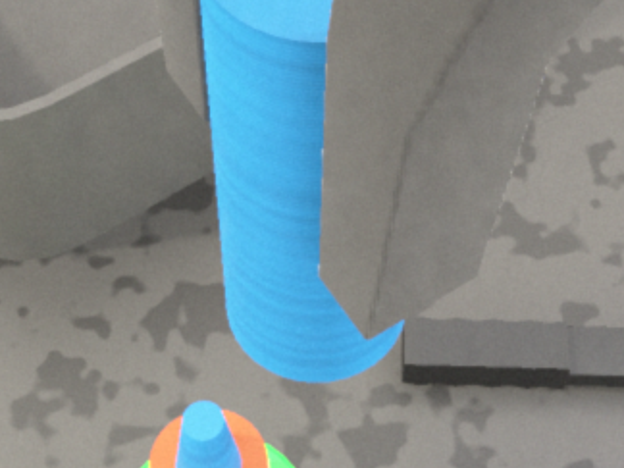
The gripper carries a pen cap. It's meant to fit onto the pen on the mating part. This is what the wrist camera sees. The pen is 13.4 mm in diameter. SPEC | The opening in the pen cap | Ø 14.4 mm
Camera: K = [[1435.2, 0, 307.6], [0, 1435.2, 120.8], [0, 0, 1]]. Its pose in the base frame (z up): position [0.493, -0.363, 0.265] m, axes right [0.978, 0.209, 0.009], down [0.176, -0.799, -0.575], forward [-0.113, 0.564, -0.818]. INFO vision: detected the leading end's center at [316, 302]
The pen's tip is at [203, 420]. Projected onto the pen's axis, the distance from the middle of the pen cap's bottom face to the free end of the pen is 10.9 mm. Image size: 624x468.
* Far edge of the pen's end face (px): [202, 401]
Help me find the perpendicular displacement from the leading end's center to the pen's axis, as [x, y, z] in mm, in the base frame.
[-8.9, -8.9, 0.0]
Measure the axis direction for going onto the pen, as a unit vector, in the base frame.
[0.00, 0.00, -1.00]
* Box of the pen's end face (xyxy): [182, 401, 224, 440]
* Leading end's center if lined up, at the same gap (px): [196, 371]
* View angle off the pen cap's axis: 30°
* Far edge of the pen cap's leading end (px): [310, 227]
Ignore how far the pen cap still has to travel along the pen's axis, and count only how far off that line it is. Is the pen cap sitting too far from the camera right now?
Yes
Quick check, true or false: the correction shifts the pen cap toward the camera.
True
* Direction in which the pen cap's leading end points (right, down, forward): [0.00, 0.61, 0.80]
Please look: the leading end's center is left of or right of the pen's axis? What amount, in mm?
11.0 mm right
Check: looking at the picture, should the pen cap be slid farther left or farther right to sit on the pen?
Farther left
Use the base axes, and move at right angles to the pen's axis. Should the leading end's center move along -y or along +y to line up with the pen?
-y
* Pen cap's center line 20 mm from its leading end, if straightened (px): [319, 184]
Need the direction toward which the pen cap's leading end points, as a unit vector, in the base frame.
[0.01, -0.04, -1.00]
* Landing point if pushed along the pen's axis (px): [314, 355]
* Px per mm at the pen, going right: 10.6
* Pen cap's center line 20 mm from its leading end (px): [318, 177]
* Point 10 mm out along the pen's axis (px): [197, 375]
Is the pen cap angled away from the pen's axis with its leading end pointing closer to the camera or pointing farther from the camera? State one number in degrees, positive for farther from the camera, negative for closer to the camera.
-2
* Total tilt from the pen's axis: 2°
